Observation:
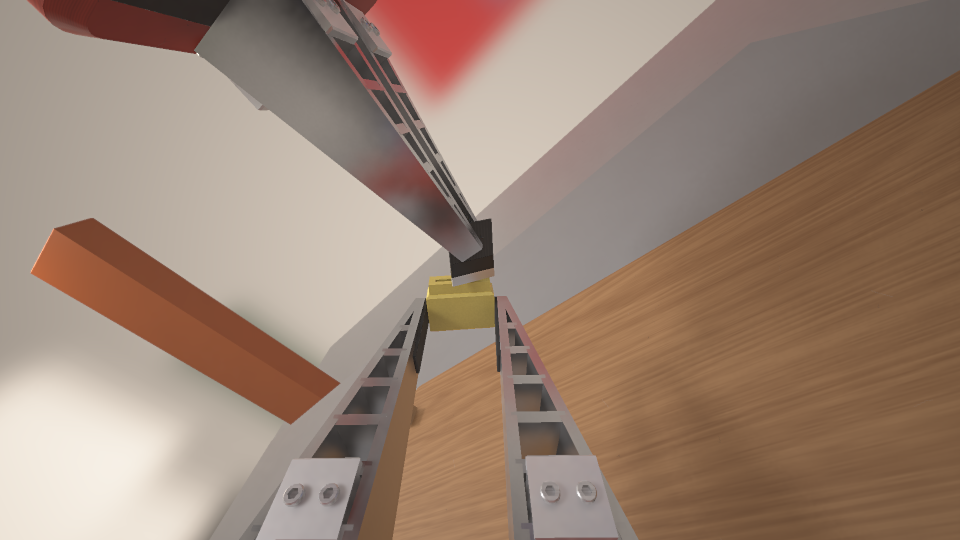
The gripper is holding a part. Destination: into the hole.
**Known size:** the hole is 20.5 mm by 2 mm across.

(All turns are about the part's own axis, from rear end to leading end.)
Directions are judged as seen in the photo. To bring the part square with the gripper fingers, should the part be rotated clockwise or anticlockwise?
Clockwise
